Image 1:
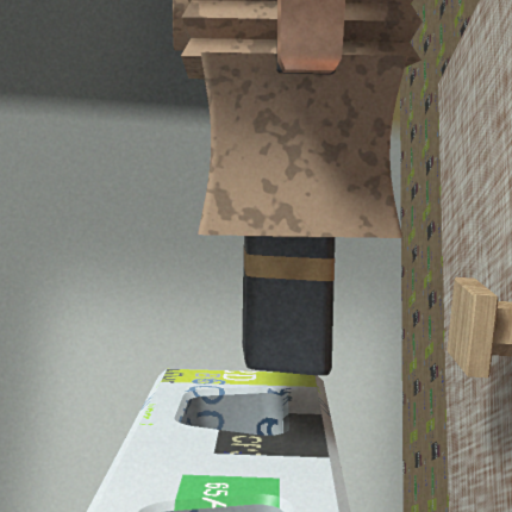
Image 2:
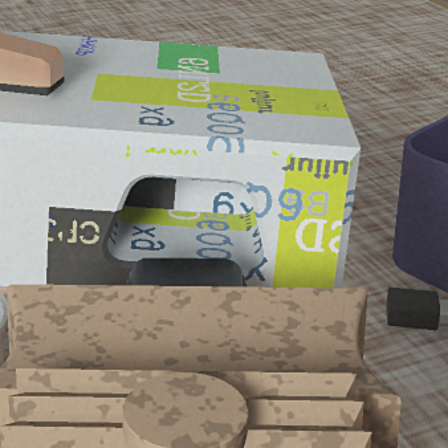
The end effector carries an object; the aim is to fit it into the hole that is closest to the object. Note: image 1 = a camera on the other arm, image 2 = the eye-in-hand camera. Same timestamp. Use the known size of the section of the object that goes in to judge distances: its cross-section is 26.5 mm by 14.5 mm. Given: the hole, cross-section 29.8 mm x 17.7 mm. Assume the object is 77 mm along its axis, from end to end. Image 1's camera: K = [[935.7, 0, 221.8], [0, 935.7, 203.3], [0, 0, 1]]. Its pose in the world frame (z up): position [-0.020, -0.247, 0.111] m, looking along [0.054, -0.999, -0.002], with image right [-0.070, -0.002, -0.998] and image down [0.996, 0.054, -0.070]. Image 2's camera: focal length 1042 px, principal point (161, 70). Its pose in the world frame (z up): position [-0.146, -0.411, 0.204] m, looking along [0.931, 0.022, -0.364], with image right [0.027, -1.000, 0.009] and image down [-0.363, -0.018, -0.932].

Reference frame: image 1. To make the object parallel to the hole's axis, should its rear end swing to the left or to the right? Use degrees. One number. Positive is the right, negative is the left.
0
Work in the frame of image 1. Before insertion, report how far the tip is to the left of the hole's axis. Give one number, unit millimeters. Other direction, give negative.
-8.8
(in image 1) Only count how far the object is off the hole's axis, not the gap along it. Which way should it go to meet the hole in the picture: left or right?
Left
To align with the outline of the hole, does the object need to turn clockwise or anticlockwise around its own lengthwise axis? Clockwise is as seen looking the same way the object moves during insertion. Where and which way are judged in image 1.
clockwise
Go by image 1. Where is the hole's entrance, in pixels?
(233, 407)
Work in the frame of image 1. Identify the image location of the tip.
(283, 358)
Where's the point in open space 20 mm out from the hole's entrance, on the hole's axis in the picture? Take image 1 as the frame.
(235, 296)
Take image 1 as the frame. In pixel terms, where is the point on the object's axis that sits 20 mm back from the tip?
(285, 247)
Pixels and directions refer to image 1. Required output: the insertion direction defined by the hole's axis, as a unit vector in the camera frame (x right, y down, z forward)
[-0.02, 1.00, 0.05]
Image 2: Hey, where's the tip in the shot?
(186, 291)
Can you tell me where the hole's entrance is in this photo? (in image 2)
(188, 225)
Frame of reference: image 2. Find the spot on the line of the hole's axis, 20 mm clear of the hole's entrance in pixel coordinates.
(187, 279)
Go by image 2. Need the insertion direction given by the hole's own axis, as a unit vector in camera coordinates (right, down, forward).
[0.03, -0.31, 0.95]
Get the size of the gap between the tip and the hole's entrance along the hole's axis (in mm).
9.1
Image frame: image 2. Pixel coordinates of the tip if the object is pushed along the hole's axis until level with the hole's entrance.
(186, 267)
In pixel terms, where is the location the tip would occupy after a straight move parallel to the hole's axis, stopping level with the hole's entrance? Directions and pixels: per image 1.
(282, 408)
